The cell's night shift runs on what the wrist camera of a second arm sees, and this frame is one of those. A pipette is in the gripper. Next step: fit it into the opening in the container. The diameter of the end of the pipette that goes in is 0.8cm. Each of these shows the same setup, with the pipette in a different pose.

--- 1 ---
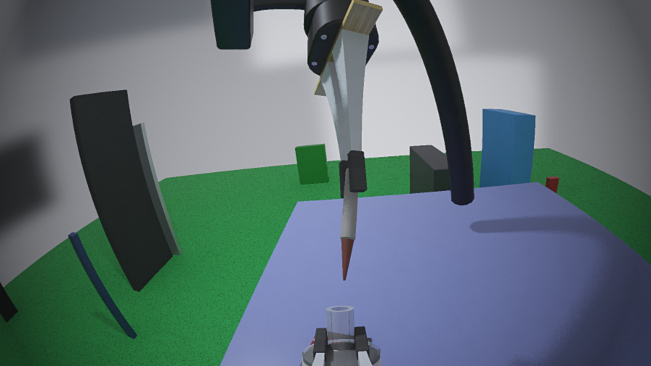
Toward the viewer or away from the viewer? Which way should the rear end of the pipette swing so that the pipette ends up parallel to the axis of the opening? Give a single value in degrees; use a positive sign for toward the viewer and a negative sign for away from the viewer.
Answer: 12.6
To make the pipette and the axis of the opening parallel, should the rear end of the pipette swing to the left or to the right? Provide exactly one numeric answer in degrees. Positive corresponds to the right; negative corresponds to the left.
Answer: -7.3
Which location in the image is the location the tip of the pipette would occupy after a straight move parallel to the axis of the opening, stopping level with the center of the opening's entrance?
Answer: (345, 312)
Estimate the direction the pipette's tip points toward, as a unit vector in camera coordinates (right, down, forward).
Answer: [-0.10, 0.88, -0.46]

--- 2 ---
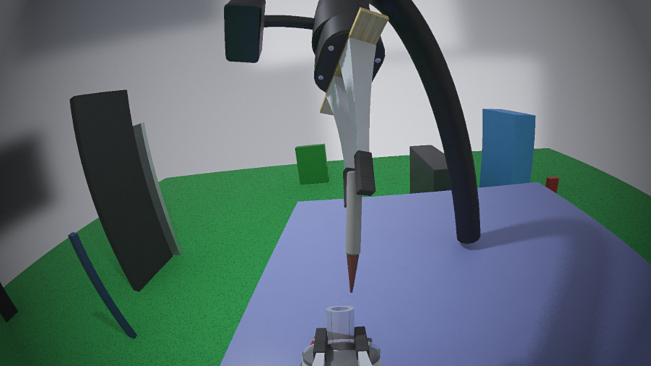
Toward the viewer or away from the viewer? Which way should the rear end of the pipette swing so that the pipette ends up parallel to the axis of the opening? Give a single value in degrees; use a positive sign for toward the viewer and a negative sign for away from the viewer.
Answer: -9.4
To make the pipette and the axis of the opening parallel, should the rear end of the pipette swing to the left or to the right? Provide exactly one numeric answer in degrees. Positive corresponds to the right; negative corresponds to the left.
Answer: -4.0
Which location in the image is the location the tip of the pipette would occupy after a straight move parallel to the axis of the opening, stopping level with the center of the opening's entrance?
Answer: (351, 308)
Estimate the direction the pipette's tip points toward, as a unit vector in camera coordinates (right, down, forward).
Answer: [-0.02, 0.99, -0.11]

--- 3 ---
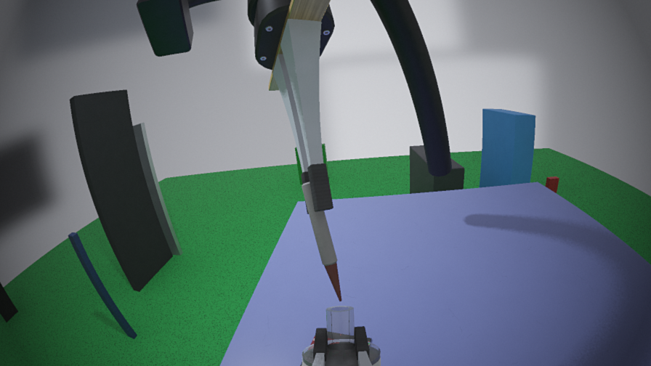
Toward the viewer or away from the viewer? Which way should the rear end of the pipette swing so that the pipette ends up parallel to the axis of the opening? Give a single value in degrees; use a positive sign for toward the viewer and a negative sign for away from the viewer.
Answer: -9.0
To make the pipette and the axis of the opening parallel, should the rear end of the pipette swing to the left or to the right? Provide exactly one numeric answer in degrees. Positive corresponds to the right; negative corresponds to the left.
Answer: 12.5
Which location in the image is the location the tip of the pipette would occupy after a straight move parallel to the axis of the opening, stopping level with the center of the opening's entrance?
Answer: (341, 309)
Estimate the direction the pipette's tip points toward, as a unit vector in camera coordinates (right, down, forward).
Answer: [0.26, 0.96, -0.12]

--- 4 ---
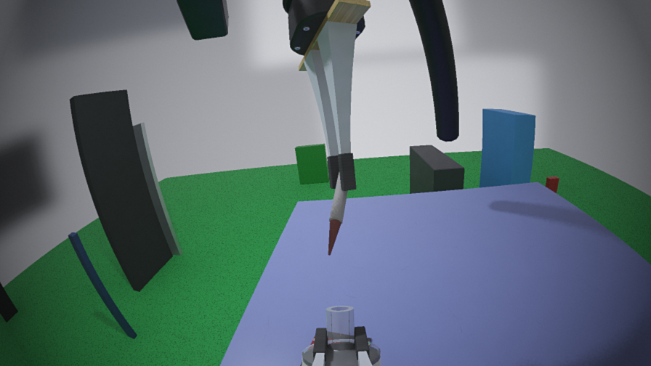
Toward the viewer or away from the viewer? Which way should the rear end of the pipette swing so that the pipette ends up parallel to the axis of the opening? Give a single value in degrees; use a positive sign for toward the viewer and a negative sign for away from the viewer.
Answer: 28.2
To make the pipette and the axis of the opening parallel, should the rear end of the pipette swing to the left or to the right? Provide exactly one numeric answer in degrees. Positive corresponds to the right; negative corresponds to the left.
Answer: -11.2
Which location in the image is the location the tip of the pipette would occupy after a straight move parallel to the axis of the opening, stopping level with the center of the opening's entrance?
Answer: (331, 309)
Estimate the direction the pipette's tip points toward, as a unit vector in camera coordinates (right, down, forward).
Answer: [-0.18, 0.71, -0.68]

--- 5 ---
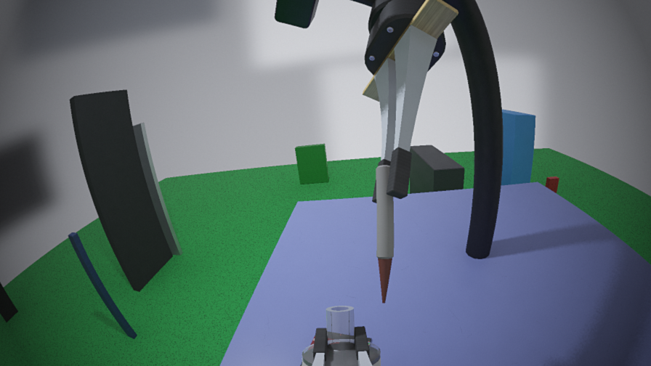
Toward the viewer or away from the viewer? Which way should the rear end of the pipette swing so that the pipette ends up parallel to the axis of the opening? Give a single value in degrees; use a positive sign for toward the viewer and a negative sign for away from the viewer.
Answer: -2.7
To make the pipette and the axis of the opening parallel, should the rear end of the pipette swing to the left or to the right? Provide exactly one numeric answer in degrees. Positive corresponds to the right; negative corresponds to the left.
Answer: -3.6
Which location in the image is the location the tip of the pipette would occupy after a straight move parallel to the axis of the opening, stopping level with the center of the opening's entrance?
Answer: (384, 315)
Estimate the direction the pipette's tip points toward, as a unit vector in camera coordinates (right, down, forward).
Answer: [-0.02, 0.98, -0.22]

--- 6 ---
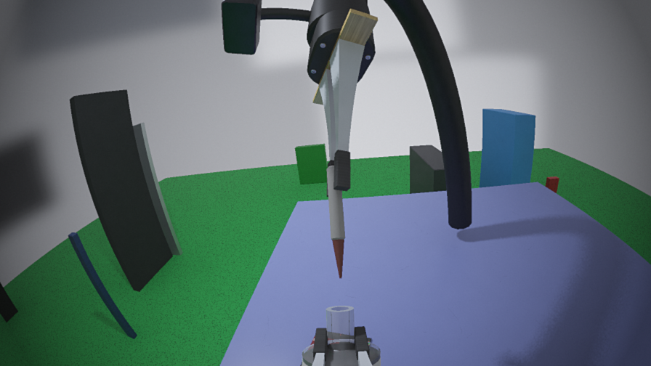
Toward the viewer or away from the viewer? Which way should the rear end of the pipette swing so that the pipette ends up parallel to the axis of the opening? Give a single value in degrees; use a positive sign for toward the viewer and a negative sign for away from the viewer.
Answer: 3.6
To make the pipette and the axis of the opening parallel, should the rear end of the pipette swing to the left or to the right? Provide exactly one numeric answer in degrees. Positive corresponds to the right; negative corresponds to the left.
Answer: 1.3
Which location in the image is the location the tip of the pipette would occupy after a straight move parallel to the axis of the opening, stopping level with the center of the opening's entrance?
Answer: (341, 308)
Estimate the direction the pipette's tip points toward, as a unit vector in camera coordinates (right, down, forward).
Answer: [0.05, 0.94, -0.33]

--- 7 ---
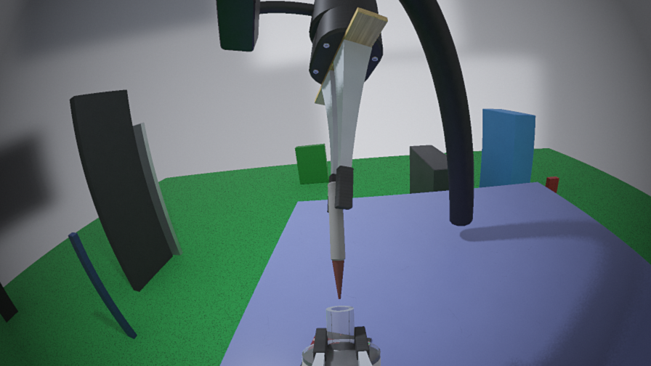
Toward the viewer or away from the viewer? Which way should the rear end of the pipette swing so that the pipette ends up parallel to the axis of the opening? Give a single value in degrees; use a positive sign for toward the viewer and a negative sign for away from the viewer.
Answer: 0.0
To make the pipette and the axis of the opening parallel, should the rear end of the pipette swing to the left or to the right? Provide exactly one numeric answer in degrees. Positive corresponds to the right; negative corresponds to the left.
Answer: 0.0
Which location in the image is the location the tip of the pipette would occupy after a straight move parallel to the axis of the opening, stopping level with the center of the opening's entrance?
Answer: (339, 308)
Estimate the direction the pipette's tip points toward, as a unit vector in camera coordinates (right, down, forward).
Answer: [0.03, 0.96, -0.27]

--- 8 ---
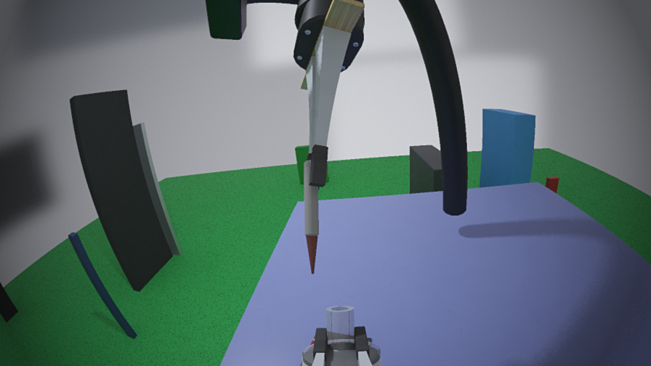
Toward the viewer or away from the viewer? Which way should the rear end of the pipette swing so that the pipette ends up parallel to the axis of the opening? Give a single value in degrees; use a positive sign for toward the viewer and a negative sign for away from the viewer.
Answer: -2.2
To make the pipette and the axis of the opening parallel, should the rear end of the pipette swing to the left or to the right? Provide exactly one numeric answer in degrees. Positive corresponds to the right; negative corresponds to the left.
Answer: -0.6
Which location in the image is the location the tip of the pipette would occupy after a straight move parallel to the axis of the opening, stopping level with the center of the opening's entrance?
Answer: (314, 307)
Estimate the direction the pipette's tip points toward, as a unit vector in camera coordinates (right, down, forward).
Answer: [0.02, 0.97, -0.23]
